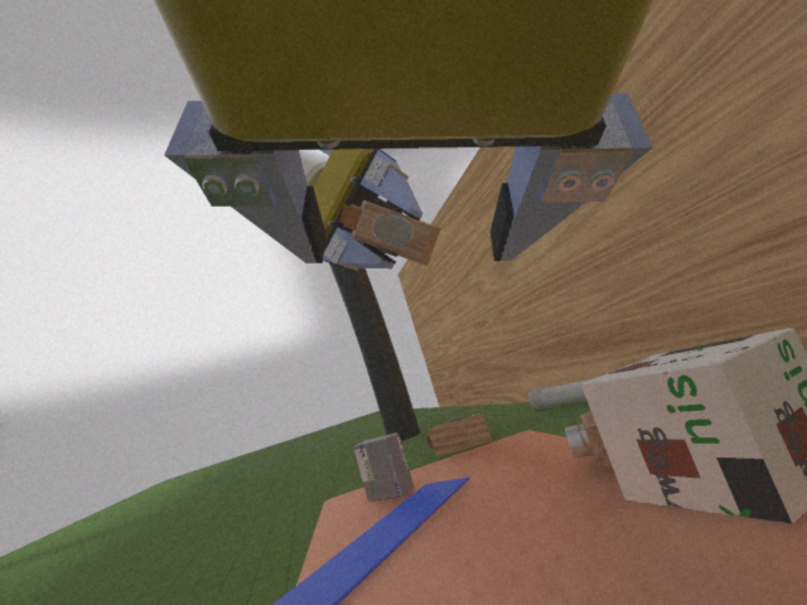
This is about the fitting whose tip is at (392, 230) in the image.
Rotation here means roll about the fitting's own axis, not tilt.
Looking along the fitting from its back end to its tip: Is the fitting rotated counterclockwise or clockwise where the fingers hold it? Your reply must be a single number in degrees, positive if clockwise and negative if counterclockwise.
+10
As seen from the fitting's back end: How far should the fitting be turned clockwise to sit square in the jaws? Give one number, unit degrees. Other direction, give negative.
-10
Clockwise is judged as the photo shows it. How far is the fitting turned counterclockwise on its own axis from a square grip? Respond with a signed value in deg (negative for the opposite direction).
+10
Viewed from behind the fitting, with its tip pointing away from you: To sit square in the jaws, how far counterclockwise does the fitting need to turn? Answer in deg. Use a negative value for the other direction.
+10
